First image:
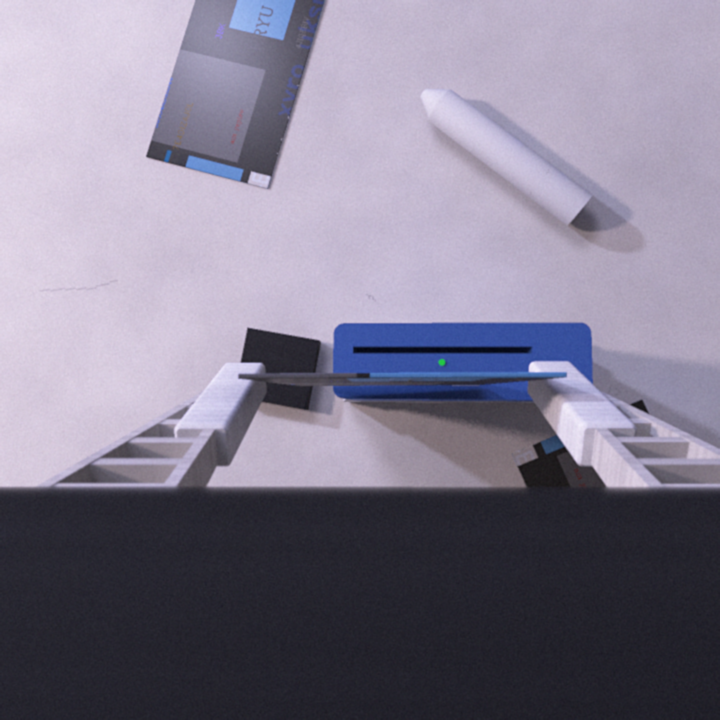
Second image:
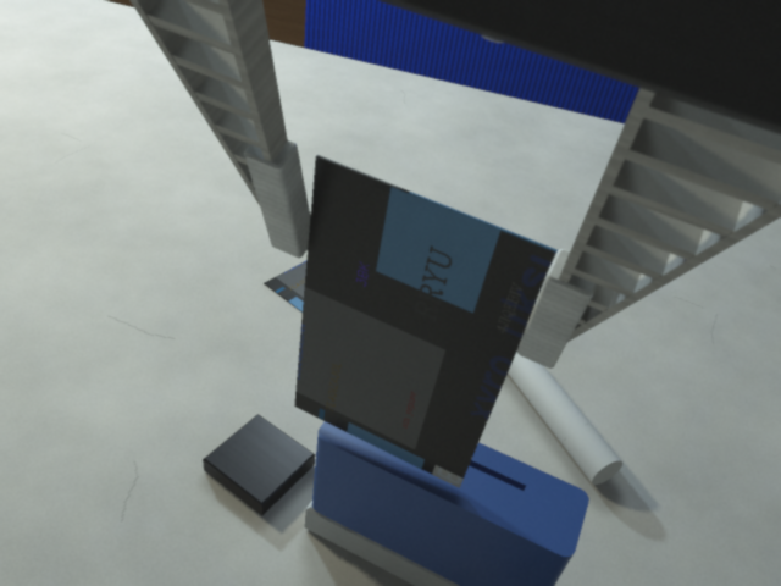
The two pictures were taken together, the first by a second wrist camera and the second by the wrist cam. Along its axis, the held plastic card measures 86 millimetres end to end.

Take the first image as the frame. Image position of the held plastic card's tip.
[389, 384]
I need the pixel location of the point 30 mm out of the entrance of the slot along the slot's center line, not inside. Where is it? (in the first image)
[449, 338]
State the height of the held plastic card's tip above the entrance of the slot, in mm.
2.6 mm
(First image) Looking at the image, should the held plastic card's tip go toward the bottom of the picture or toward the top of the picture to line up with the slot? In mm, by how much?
Up, 10.7 mm
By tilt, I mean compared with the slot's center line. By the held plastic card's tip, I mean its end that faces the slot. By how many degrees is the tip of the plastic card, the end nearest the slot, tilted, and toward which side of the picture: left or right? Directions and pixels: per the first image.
2° to the left
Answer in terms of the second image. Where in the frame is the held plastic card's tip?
[375, 445]
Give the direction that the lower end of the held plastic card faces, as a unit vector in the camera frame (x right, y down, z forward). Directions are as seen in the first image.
[0.03, 0.06, 1.00]
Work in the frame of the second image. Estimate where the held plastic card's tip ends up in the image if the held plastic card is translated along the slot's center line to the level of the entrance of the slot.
[374, 450]
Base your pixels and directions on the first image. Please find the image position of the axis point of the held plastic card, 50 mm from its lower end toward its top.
[394, 380]
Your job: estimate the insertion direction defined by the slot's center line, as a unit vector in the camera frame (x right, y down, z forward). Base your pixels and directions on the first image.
[0.07, 0.08, 0.99]
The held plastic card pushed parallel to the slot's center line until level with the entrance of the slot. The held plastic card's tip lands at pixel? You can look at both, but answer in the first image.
[390, 384]
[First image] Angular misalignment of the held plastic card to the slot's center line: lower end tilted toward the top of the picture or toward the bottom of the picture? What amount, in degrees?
Up, 1°
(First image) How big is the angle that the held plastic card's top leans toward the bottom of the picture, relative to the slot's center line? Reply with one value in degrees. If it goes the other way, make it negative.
1
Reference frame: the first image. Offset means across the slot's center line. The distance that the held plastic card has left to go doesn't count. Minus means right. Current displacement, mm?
16.1 mm
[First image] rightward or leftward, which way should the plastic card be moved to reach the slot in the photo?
rightward
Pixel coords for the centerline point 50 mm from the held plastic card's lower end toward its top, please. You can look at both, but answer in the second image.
[403, 325]
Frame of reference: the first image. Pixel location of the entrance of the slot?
[441, 349]
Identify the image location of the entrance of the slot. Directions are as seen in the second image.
[437, 447]
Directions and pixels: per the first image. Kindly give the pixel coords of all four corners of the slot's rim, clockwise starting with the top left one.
[353, 346], [531, 346], [531, 353], [353, 353]
